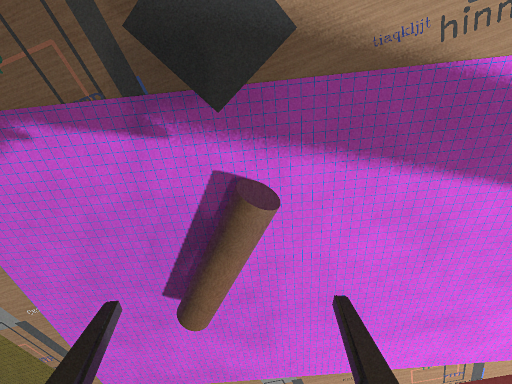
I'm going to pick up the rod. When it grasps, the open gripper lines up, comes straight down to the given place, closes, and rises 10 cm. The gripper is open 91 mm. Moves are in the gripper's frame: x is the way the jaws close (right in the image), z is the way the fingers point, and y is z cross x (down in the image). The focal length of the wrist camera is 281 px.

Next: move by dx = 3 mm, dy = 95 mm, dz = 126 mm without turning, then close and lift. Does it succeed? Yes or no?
Yes

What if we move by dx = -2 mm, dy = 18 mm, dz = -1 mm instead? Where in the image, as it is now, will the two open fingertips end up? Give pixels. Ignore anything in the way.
(125, 331) and (322, 325)

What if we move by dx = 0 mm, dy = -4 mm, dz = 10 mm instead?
(127, 278) and (328, 273)

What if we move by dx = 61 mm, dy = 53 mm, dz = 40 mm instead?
(259, 297) and (397, 294)

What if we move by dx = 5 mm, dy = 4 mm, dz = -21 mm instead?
(115, 360) and (357, 353)
